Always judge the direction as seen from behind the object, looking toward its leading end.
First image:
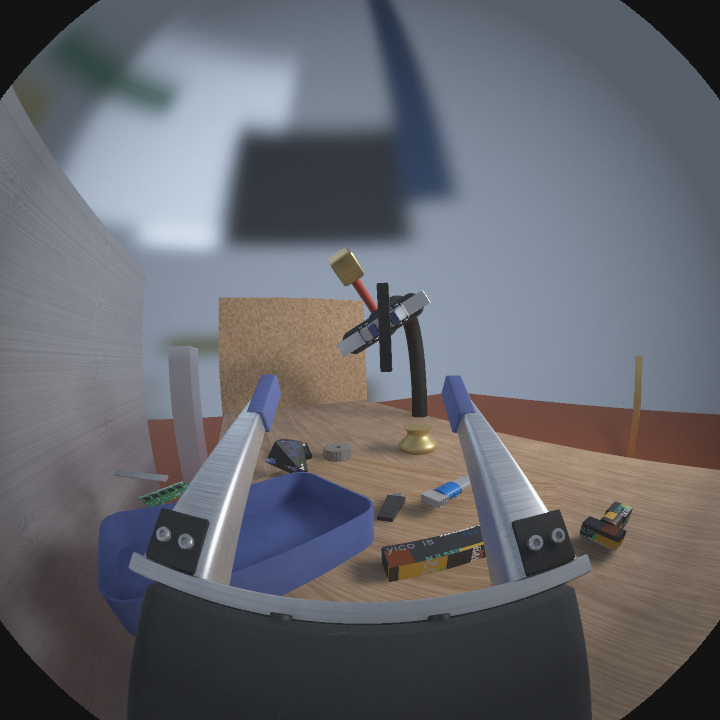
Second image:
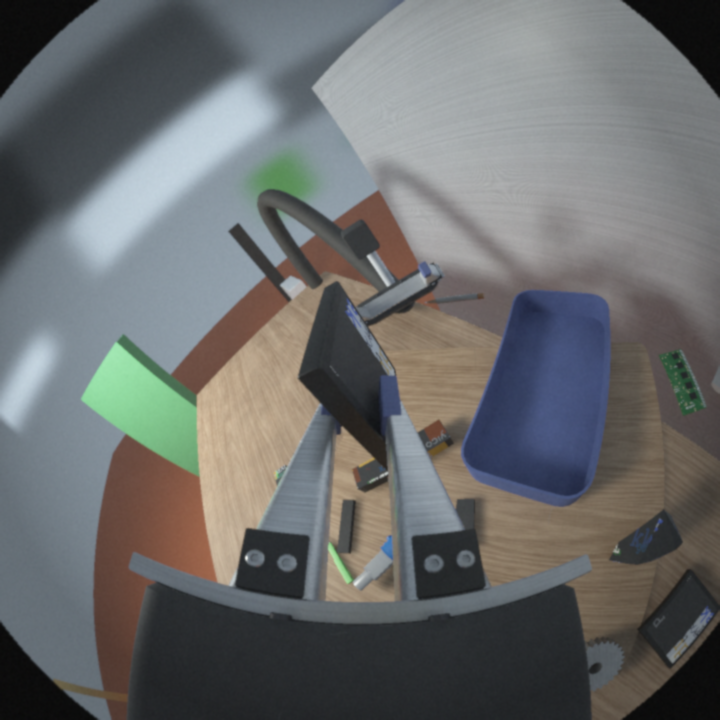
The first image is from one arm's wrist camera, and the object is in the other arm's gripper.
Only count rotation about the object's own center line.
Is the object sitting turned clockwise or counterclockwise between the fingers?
Counterclockwise

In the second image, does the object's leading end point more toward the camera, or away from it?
Away
